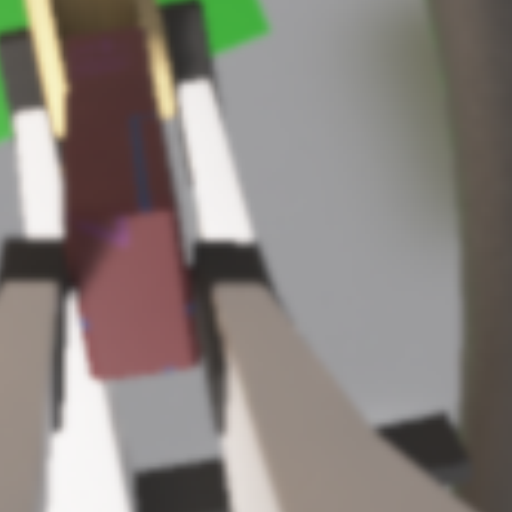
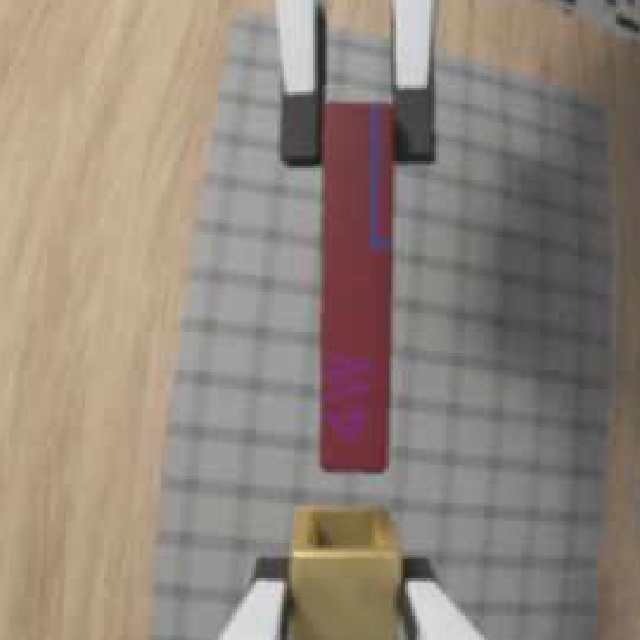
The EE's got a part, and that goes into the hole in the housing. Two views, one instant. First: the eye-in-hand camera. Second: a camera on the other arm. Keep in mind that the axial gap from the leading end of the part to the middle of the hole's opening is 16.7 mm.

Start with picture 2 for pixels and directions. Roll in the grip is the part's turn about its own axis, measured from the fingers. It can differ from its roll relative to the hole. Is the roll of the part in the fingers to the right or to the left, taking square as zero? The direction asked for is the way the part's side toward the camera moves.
right

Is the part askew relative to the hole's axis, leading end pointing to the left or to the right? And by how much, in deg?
0 degrees

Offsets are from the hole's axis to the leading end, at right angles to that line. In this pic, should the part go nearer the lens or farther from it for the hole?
Farther
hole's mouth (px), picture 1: (100, 45)
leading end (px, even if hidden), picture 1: (114, 93)
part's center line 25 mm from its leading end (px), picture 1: (119, 146)
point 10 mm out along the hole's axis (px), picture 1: (101, 61)
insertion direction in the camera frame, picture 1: [-0.06, -0.23, 0.97]
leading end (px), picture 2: (353, 460)
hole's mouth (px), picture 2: (344, 527)
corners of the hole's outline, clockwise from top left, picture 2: (309, 510), (375, 510), (384, 547), (307, 547)
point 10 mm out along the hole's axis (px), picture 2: (344, 485)
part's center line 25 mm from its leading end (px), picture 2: (355, 345)
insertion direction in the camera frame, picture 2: [-0.01, 0.98, 0.18]
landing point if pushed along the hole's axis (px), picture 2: (351, 533)
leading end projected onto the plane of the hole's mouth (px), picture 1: (112, 64)
